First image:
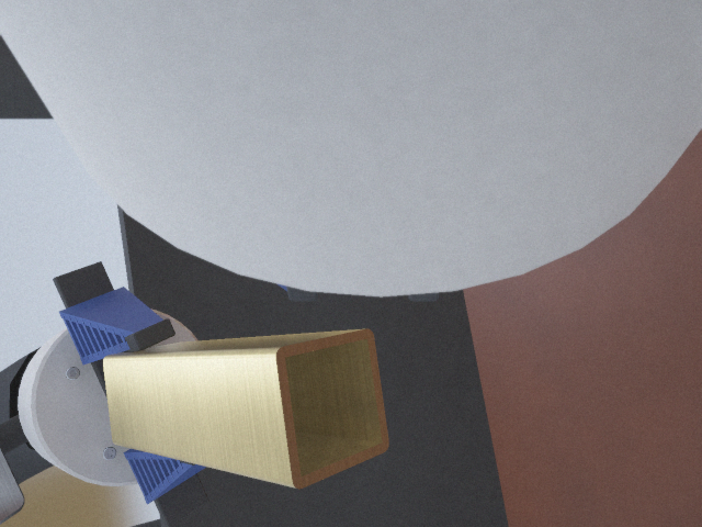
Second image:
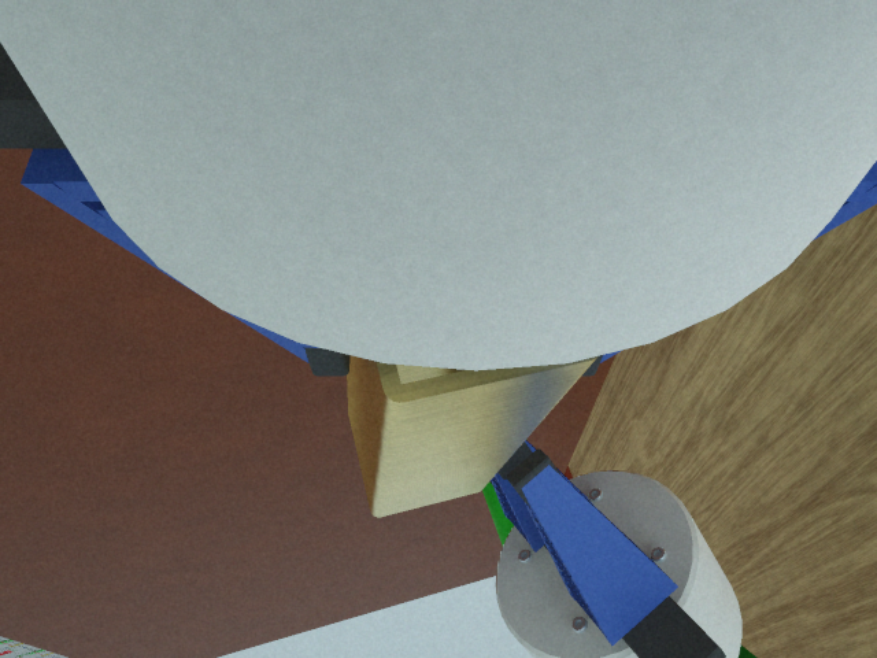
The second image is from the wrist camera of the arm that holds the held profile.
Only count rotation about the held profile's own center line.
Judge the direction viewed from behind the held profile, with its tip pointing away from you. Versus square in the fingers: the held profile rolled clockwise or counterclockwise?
Counterclockwise

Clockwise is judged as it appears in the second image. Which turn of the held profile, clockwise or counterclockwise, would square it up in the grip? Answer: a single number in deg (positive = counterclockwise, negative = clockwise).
-15
